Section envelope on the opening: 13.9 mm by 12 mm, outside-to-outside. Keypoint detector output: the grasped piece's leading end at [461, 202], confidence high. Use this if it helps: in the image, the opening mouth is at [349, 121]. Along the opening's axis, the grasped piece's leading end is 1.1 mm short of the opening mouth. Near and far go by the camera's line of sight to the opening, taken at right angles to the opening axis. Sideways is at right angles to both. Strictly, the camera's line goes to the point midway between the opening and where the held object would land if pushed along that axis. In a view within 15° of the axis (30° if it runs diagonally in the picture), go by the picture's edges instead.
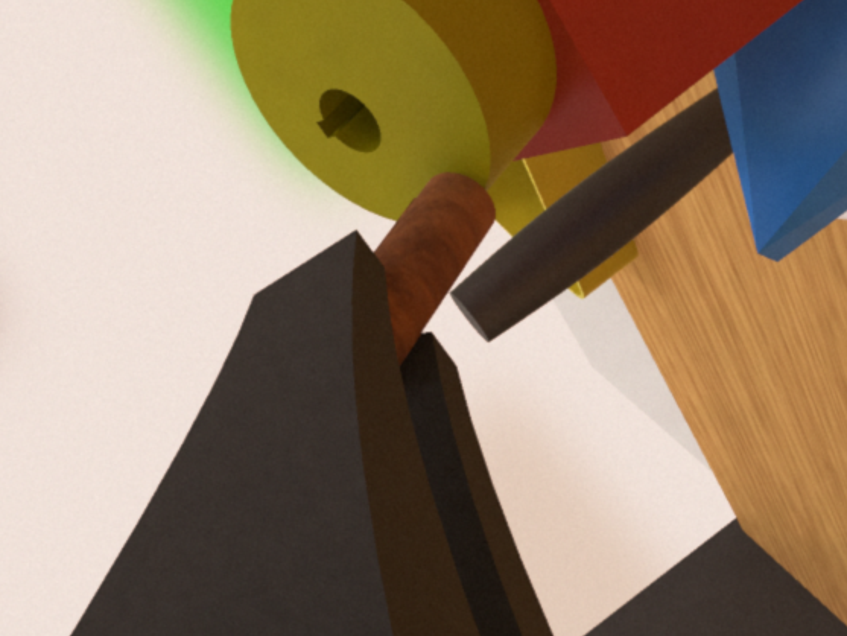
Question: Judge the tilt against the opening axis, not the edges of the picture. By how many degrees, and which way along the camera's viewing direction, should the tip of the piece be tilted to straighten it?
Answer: 9° toward the camera
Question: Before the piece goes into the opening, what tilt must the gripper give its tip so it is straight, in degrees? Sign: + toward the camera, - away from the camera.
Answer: +9°
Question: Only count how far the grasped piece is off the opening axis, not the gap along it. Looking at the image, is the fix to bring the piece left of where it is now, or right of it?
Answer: The fix is to bring it left.
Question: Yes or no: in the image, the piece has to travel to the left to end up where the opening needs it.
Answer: Yes
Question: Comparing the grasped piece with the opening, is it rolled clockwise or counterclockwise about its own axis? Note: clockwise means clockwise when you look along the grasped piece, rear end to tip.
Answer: Clockwise
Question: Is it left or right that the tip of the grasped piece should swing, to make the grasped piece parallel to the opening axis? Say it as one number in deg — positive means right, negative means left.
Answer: 3
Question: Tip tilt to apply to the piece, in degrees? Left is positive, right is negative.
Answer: -3°
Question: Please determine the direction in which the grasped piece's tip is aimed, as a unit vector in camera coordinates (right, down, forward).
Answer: [0.48, -0.68, 0.56]
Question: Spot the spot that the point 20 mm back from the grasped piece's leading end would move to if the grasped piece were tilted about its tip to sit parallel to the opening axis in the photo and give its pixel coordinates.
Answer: [385, 290]
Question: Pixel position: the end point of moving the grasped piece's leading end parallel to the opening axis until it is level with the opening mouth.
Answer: [464, 198]
